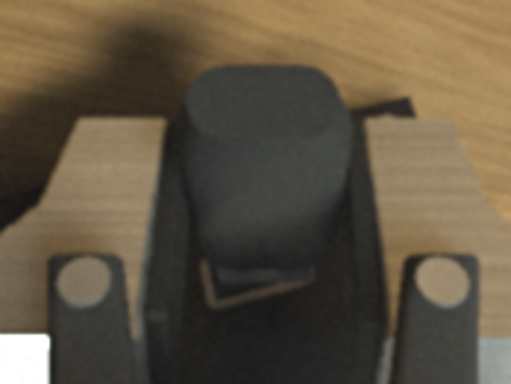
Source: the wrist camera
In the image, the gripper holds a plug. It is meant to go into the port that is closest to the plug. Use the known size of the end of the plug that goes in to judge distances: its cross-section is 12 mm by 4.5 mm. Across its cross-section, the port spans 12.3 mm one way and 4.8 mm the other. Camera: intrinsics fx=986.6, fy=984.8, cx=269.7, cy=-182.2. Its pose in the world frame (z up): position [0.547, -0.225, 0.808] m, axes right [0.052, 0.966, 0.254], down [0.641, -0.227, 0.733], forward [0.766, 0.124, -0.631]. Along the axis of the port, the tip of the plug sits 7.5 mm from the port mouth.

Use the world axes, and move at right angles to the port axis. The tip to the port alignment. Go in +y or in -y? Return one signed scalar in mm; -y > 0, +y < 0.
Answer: 0.9
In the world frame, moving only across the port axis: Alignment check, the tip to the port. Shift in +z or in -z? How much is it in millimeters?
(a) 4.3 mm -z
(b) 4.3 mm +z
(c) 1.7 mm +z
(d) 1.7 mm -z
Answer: d
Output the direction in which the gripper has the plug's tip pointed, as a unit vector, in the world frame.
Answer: [1.00, -0.05, 0.00]
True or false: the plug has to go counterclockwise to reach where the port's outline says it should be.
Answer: True.
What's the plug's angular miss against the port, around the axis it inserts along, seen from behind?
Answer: 15 degrees clockwise
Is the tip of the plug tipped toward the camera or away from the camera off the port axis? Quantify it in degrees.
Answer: 0 degrees
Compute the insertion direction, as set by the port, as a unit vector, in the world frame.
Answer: [1.00, -0.05, 0.00]
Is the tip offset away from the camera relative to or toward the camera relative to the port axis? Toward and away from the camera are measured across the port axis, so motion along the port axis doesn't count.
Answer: toward
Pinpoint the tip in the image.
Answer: [265, 264]
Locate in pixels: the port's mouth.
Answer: [256, 270]
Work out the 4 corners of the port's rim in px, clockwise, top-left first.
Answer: [207, 264], [295, 240], [304, 276], [215, 301]
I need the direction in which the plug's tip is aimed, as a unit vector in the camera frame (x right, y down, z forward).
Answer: [0.00, 0.65, 0.76]
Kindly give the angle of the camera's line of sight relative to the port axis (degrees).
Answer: 16 degrees
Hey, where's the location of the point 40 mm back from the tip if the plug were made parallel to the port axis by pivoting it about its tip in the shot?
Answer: [263, 137]
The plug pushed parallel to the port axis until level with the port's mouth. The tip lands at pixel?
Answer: [265, 281]
